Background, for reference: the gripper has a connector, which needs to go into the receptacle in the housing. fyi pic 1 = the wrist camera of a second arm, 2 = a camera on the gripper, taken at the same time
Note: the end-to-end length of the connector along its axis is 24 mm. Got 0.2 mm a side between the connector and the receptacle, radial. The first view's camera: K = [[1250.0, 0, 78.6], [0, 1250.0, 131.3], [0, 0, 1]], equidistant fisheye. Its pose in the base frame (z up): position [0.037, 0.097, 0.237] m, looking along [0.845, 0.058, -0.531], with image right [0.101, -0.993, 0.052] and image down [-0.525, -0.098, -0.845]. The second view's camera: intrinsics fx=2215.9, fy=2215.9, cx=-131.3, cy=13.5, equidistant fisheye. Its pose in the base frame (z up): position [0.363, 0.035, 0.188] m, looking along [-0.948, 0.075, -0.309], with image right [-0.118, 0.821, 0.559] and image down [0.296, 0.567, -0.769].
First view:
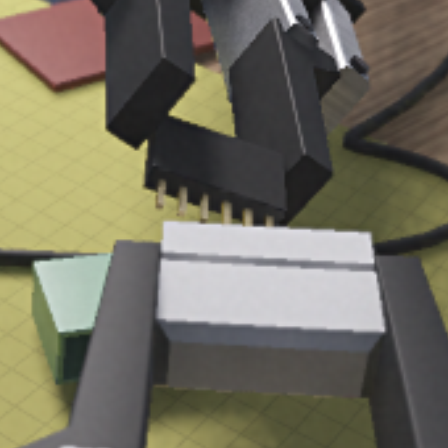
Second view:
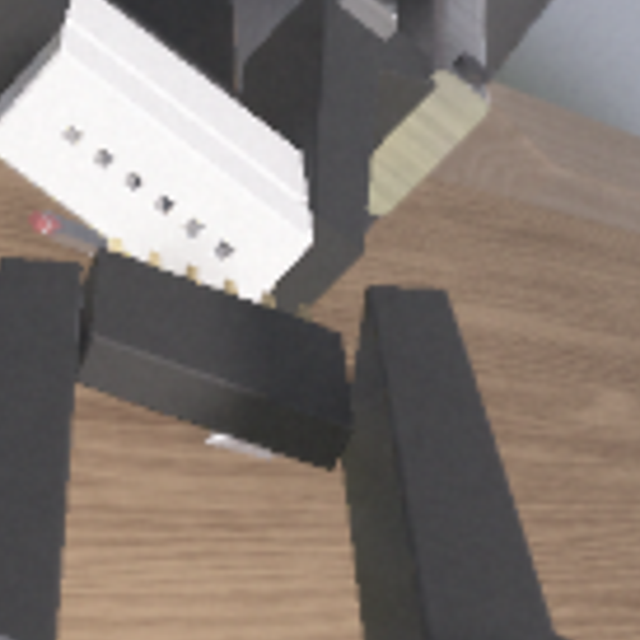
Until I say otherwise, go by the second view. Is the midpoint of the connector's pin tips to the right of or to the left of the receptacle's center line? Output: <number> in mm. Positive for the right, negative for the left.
5
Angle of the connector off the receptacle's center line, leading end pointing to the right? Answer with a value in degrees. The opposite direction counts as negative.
0
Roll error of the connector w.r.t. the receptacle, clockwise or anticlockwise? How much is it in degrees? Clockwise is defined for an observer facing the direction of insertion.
18° anticlockwise
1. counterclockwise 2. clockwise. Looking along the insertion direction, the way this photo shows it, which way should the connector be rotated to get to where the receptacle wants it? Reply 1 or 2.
2
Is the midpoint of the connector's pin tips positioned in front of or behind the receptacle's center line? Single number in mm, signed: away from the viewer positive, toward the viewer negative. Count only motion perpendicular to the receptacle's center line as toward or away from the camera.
5
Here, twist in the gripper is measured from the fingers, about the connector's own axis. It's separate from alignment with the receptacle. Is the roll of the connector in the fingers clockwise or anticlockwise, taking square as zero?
clockwise
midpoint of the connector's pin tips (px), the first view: [214, 225]
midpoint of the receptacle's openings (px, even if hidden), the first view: [263, 258]
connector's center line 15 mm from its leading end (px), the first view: [215, 170]
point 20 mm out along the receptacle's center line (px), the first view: [260, 182]
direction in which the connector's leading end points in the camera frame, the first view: [-0.10, 0.51, -0.85]
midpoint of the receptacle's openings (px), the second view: [147, 194]
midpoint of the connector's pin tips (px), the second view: [210, 277]
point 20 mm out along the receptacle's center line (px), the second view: [144, 289]
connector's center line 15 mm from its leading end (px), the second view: [212, 355]
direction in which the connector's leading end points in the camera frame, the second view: [0.13, -0.31, 0.94]
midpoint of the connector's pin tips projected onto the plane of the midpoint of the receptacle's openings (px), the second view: [208, 241]
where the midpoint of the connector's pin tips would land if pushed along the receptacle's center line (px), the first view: [214, 256]
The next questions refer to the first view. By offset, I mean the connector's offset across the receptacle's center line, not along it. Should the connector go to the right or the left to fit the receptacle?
It should go to the right.
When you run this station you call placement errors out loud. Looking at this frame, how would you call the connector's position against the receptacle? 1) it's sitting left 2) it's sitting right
1
